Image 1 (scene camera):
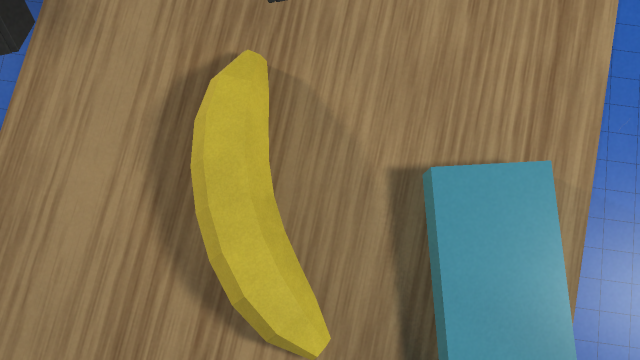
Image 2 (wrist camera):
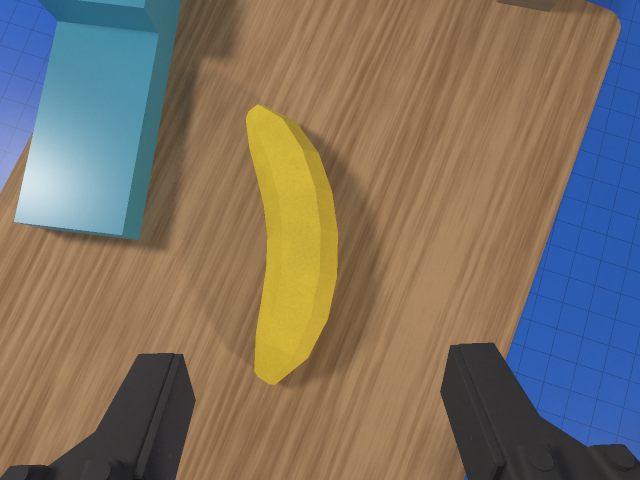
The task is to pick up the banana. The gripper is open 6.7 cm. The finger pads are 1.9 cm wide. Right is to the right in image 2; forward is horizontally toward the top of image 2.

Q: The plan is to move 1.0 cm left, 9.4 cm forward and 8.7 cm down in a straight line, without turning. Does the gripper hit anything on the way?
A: Yes
